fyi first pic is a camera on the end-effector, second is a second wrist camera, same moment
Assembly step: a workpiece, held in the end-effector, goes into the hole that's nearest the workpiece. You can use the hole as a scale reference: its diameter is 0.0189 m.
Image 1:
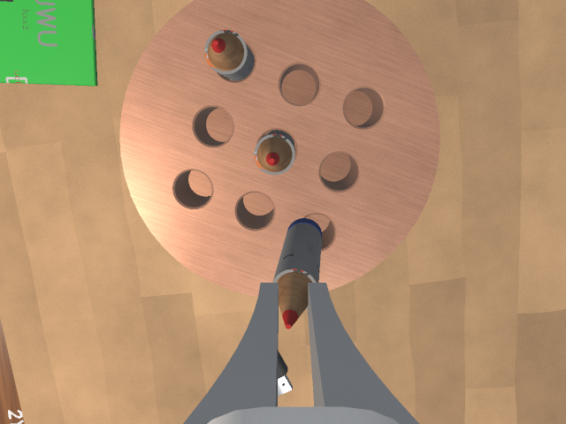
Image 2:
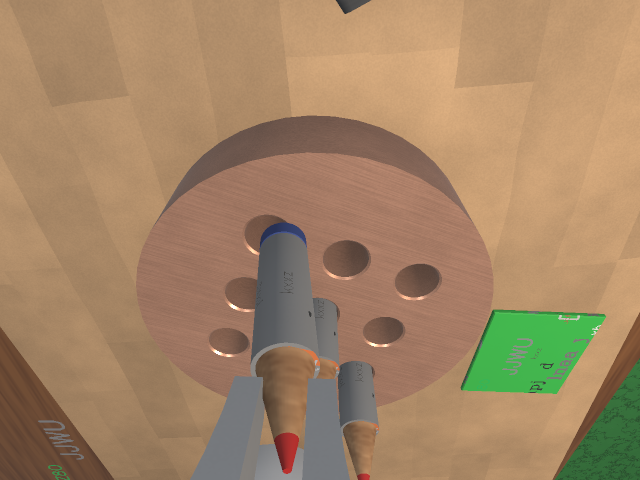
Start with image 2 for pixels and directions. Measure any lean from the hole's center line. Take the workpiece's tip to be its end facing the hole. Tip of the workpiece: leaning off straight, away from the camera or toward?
Away
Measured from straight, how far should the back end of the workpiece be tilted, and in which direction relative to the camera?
6°, away from the camera
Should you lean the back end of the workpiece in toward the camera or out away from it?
away
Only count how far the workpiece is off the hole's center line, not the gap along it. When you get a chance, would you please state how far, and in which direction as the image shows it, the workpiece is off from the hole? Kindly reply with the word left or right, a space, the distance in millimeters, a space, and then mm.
right 6.0 mm
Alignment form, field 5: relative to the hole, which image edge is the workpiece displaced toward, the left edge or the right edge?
Right edge
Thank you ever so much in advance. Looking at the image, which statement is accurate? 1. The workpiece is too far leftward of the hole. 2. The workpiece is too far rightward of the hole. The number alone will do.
2
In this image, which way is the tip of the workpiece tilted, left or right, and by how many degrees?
Left, 4 degrees
